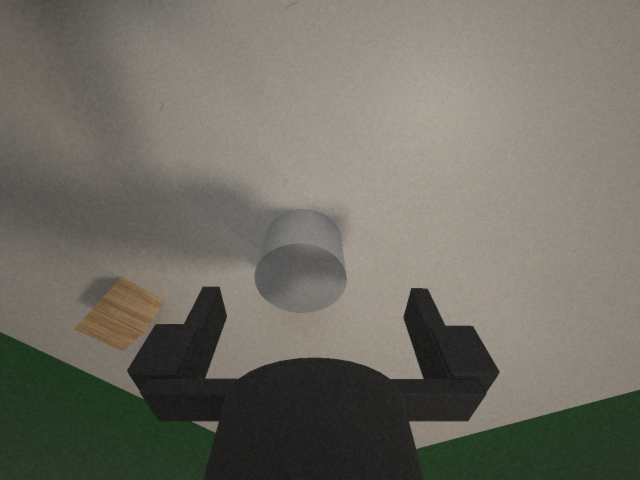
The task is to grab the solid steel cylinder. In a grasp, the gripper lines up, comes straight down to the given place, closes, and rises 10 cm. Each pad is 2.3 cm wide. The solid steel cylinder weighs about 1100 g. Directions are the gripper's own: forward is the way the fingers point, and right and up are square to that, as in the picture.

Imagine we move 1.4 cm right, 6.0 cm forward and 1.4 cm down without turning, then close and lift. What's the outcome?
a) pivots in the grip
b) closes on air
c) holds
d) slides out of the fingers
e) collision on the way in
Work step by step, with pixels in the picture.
Open fingertips: (268, 255) and (399, 257)
Their height above the table: 1.8 cm
Way in: a finger hits the solid steel cylinder at (263, 292).
Answer: e

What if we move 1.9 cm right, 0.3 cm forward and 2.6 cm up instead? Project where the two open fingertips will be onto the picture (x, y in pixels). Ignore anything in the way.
(253, 261) and (451, 263)

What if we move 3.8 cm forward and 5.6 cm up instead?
(225, 177) and (408, 180)

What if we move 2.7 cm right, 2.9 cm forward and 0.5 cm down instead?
(279, 275) and (434, 276)
